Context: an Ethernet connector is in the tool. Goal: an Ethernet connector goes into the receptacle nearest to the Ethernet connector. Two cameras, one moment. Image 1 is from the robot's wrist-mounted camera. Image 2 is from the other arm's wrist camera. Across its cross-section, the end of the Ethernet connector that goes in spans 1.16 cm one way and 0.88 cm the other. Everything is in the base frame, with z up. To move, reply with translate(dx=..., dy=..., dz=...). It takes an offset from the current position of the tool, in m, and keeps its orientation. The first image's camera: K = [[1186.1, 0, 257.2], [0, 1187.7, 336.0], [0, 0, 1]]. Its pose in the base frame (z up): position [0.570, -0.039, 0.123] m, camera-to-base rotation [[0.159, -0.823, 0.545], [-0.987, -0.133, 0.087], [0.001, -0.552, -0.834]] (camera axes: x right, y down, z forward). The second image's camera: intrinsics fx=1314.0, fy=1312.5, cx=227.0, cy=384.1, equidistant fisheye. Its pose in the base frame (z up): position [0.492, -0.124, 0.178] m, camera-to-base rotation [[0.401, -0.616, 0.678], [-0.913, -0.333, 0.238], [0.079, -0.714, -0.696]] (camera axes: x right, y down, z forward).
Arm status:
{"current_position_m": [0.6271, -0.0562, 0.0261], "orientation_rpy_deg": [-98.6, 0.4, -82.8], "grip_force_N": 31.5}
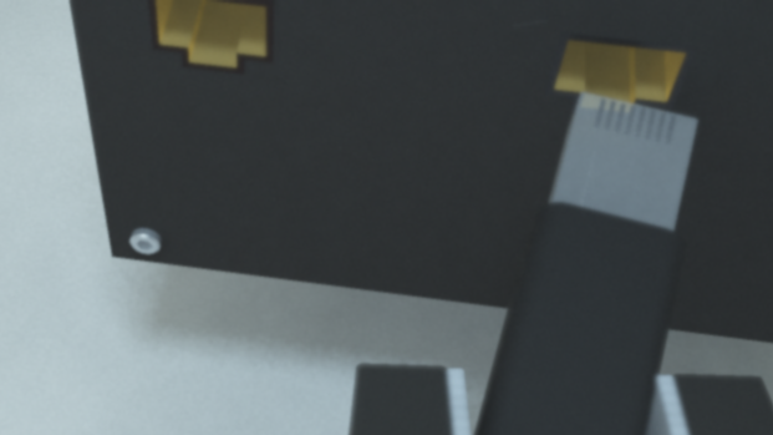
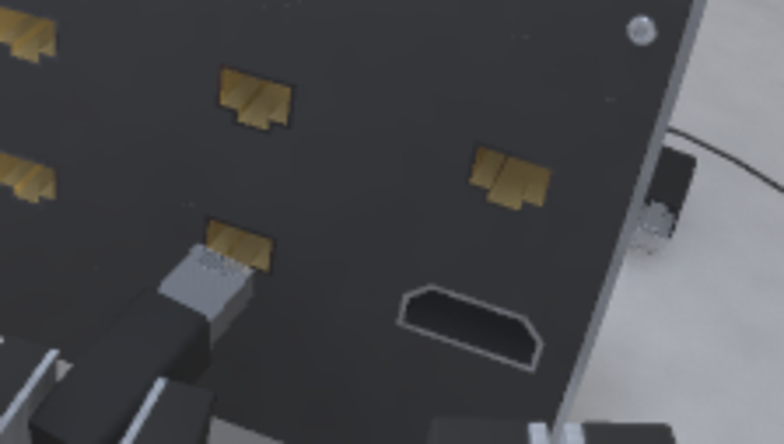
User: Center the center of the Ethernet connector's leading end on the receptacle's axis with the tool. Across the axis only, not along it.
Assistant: translate(dx=0.0000, dy=0.0011, dz=-0.0008)
